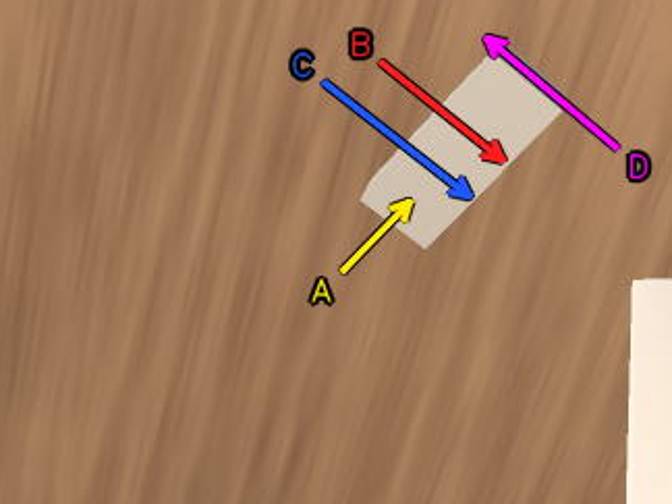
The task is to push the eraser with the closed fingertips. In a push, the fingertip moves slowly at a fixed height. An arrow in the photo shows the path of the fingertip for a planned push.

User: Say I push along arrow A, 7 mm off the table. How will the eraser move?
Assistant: It slides along with almost no turn.
